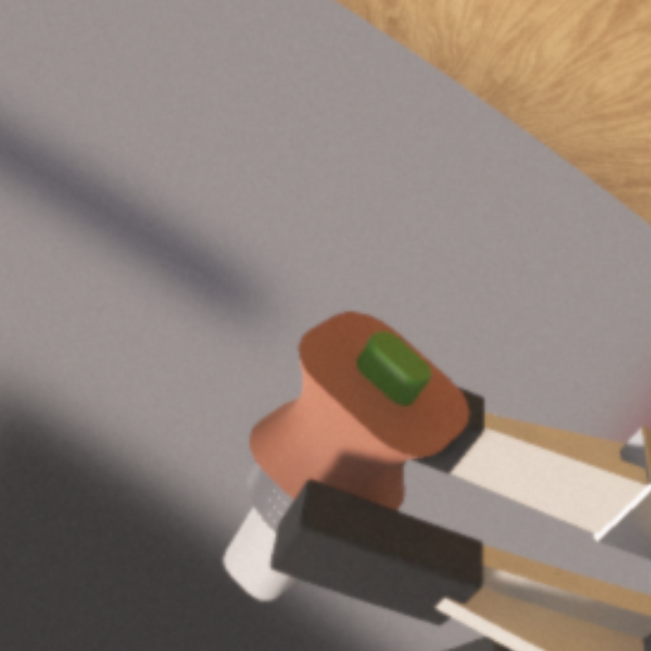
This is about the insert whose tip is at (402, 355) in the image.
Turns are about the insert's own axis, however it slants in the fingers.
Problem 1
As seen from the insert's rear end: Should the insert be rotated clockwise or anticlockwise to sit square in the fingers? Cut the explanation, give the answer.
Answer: Clockwise
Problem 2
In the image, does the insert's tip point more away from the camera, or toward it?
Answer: Toward
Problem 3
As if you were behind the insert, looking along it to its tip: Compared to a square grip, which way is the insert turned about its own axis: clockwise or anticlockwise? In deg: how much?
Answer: 31° anticlockwise
